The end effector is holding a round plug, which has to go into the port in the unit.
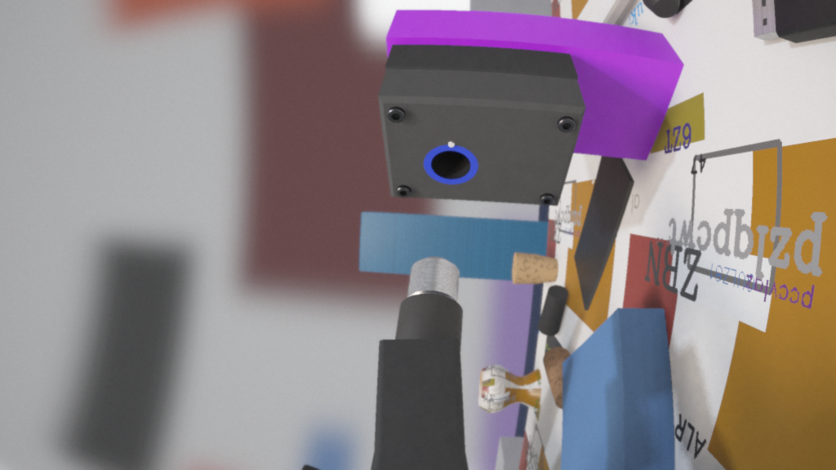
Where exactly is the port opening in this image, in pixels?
[450, 165]

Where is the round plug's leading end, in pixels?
[435, 266]

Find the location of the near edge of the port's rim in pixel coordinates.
[452, 150]

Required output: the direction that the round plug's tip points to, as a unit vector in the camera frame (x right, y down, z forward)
[0.11, -0.76, 0.64]

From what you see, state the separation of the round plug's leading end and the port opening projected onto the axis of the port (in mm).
41

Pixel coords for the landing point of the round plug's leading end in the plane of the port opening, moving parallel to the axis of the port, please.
[445, 162]

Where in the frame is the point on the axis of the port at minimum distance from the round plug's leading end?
[442, 269]

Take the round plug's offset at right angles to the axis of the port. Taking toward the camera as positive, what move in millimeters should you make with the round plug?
-1 mm

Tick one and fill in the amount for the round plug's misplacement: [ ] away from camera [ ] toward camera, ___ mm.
Toward camera, 1 mm

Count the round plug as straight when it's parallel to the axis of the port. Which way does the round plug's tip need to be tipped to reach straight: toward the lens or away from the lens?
Toward the lens, by 3°.

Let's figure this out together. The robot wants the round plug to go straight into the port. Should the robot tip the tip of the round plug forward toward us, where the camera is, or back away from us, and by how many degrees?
Forward toward us, 3 degrees.
